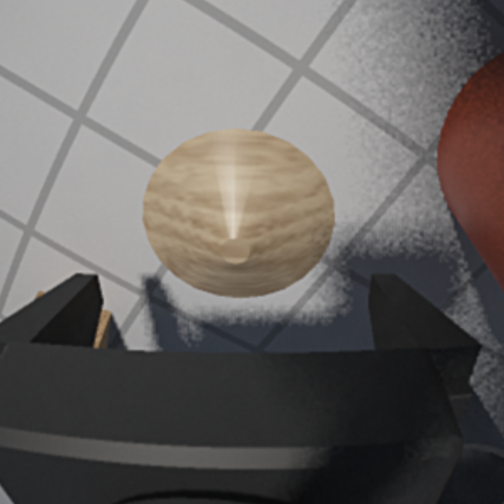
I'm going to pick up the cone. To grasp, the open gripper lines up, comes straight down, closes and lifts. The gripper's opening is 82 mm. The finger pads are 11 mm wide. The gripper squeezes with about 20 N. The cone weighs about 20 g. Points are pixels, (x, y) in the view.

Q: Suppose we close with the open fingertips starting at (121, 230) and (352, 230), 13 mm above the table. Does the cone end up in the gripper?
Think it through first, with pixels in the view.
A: Way in: clear.
The fingers overlap it by 8 mm from their tips.
They meet a corner or a slope.
That's too steep for friction to hold.
Answer: No.
